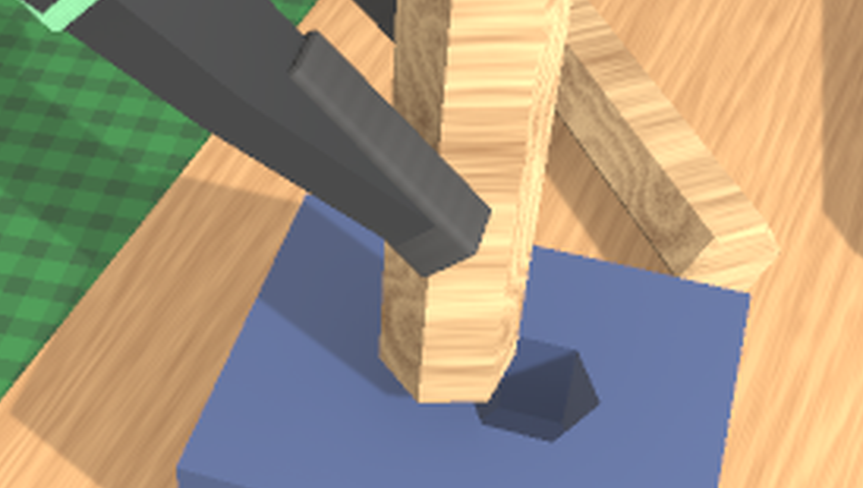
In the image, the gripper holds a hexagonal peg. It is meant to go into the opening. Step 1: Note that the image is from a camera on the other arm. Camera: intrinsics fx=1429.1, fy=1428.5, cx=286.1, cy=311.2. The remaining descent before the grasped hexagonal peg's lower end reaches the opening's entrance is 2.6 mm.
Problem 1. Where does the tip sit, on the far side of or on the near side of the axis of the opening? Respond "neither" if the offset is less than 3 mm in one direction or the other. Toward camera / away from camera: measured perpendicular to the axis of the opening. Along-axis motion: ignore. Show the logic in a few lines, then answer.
Tip at (446, 359), opening at (530, 386)
Gap along the axis ≈ 2.6 mm
Pushed straight in, it lands at (445, 370)
Its miss has a component of 4.2 px to the far side
Scale that way ≈ 4.85 px/mm
Offset = 4.2 / 4.85 = 0.9 mm
So: neither
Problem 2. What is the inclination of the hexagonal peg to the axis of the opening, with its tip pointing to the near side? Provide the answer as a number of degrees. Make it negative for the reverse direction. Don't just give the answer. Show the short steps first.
Tip at (446, 359)
50 mm back along its center line: (471, 121)
If it were straight, that would be at (471, 121)
The difference has a component of 0.0 px to the far side
At about 4.98 px/mm, that's 0.0 / 4.98 = 0.0 mm
Its tail end leans asin(0.0 / 50) = 0° that way
So: 0
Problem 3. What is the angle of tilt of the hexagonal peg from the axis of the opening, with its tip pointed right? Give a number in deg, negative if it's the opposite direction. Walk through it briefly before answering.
Tip at (446, 359)
50 mm back along its center line: (471, 121)
If it were straight, that would be at (471, 121)
The difference has a component of 0.0 px left
At about 7.55 px/mm, that's 0.0 / 7.55 = 0.0 mm
Its tail end leans asin(0.0 / 50) = 0° that way
So: 0
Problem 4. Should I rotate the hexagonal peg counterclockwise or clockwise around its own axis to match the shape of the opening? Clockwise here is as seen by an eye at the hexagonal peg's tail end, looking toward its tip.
Clockwise
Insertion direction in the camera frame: [0.02, 0.66, 0.75]
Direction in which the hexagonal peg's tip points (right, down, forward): [0.02, 0.66, 0.75]
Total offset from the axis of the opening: 13.7 mm
